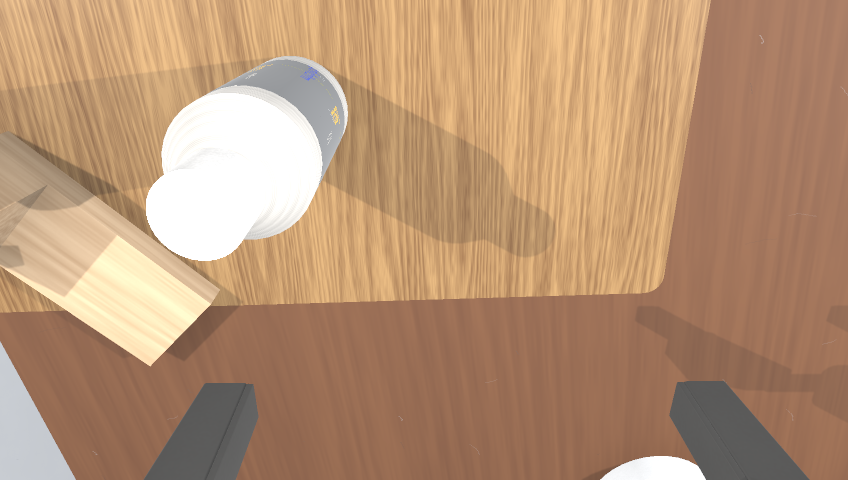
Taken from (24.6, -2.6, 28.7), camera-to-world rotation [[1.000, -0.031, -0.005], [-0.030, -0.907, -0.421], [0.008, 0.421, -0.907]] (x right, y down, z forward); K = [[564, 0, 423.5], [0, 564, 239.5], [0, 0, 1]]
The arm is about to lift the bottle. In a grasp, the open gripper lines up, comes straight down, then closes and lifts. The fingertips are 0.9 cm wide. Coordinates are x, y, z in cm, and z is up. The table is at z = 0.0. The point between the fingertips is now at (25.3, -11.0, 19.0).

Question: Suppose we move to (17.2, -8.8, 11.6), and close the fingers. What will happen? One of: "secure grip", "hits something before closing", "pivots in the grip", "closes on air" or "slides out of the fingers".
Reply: secure grip
